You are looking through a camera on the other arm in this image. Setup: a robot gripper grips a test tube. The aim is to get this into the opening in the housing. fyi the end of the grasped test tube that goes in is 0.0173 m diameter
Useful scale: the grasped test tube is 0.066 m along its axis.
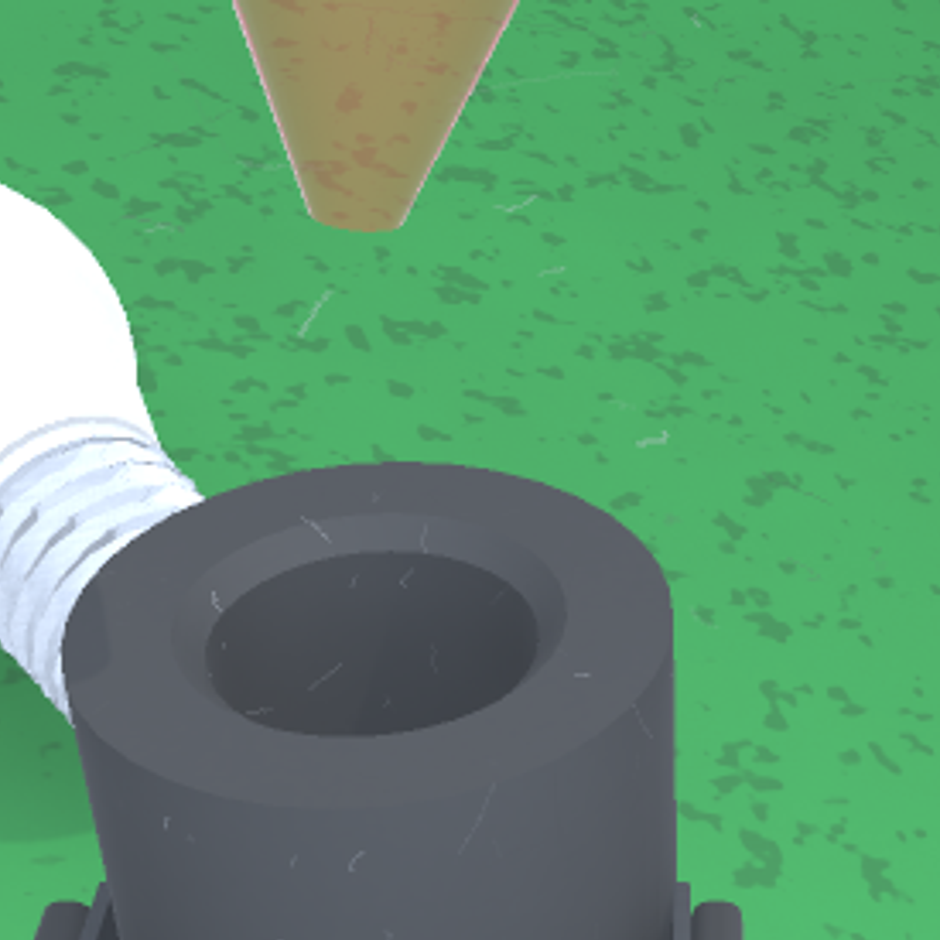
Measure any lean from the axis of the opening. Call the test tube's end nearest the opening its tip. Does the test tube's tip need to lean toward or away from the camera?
It needs to lean away from the camera.
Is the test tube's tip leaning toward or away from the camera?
It's leaning toward the camera.
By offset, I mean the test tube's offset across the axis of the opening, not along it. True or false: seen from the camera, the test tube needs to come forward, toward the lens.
False
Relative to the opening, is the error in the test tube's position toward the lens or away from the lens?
Toward the lens
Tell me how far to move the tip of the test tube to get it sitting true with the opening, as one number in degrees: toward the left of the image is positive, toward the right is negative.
-9.3°
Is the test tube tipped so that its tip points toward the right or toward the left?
Its tip points toward the left.
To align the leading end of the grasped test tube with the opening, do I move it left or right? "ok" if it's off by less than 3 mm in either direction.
ok
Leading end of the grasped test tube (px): [356, 216]
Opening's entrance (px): [370, 617]
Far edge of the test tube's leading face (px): [353, 203]
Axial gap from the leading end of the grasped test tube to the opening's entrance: 26.8 mm
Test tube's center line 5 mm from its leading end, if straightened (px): [345, 113]
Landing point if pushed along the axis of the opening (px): [404, 684]
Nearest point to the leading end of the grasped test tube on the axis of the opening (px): [319, 160]
